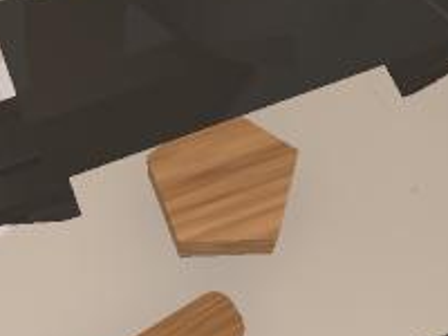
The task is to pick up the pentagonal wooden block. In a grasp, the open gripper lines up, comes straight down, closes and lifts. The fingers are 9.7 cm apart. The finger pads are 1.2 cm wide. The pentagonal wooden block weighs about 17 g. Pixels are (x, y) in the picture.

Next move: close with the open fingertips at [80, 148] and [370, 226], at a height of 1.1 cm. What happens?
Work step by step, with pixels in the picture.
Way in: clear.
The fingers overlap it by 0.6 cm from their tips.
Width at the pads: 4.6 cm
Once gripped, the pads press on it head-on.
Weight: about 17 g
Center of mass: [222, 185], 0.3 cm horizontally from the middle of where it's gripped
The pads can hold that.
Answer: It's held firmly, and lifts cleanly.
